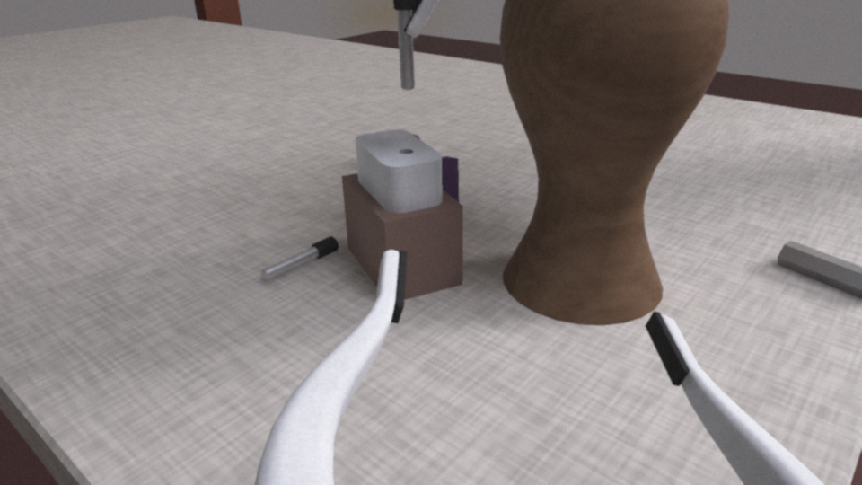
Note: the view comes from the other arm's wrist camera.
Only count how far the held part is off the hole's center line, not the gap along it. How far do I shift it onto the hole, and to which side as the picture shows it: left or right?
1.7 mm to the left
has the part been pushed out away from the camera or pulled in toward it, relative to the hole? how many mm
pulled in toward the camera, 5.3 mm
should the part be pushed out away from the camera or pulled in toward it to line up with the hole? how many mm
pushed out away from the camera, 5.3 mm
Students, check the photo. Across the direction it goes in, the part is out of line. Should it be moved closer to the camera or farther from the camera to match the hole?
Farther
